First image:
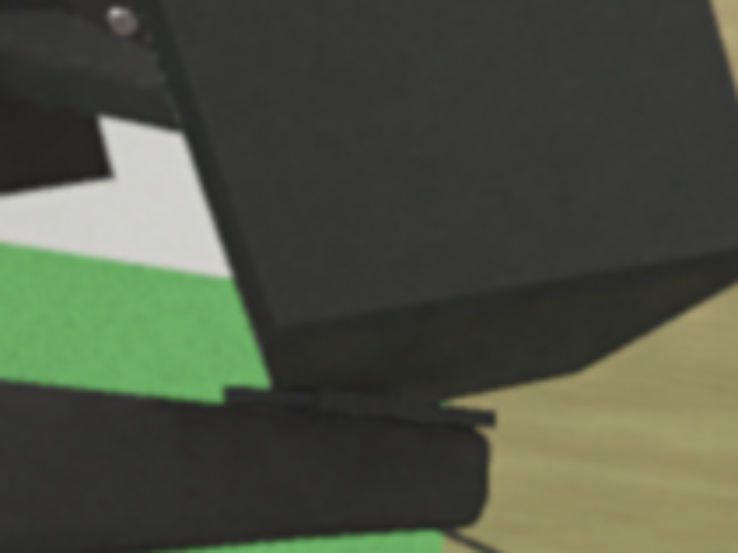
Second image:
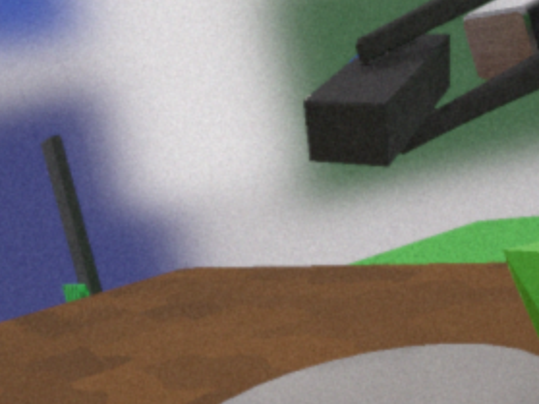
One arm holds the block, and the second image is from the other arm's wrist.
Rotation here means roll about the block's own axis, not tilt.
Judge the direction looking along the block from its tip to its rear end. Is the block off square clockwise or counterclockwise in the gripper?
clockwise
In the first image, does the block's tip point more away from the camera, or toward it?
away
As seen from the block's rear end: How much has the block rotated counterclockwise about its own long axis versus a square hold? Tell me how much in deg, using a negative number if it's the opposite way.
+17.1
